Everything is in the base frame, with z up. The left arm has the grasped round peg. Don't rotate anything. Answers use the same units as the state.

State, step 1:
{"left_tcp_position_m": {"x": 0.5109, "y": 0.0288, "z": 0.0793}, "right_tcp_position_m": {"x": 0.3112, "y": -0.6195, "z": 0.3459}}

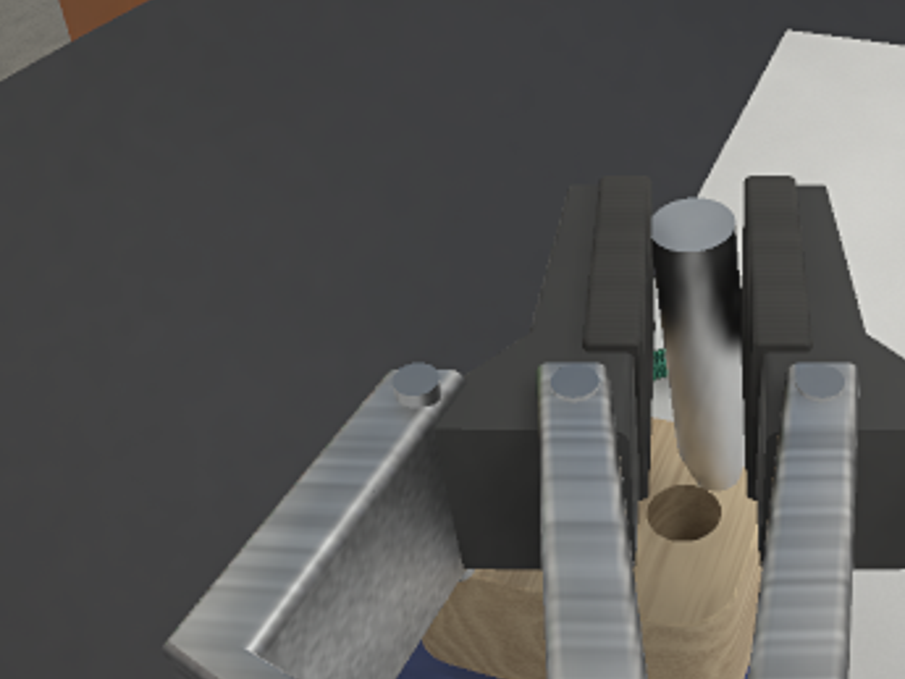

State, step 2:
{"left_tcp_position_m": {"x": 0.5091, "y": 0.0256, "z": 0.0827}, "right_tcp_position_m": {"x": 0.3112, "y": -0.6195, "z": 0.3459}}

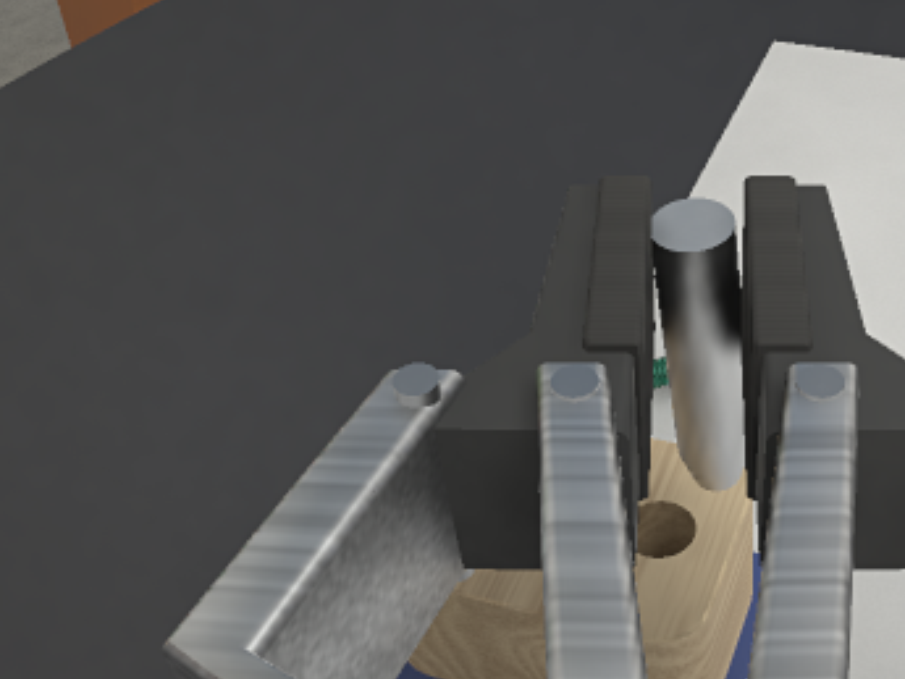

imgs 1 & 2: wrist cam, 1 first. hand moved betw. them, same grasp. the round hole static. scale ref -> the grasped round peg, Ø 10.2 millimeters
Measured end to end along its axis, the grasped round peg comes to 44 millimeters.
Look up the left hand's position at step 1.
{"x": 0.5109, "y": 0.0288, "z": 0.0793}

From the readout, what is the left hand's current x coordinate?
0.5091
